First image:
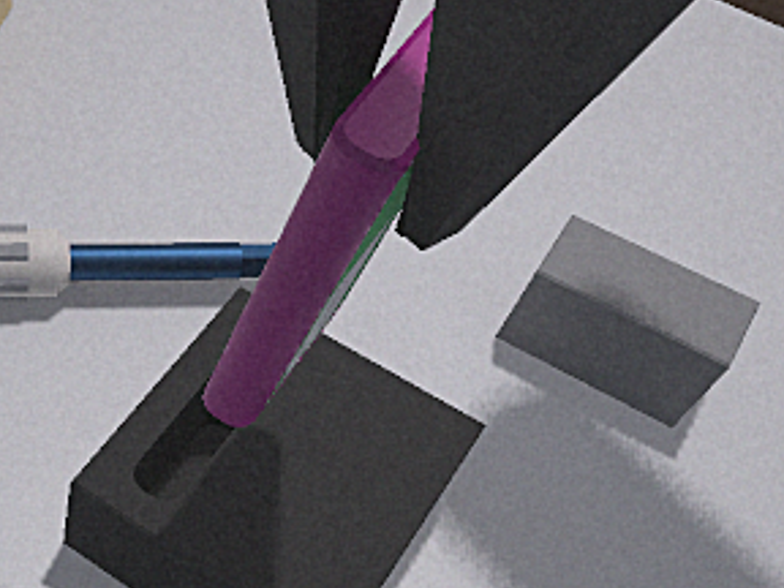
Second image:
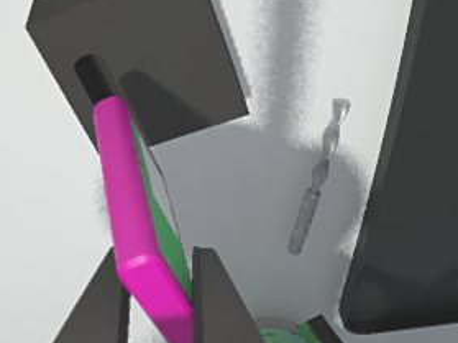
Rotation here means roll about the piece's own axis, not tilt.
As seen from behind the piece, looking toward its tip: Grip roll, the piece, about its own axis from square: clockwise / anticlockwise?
Anticlockwise

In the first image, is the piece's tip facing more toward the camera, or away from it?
Away

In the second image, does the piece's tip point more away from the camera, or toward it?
Away

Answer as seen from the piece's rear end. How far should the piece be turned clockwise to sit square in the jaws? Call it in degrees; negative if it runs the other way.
23
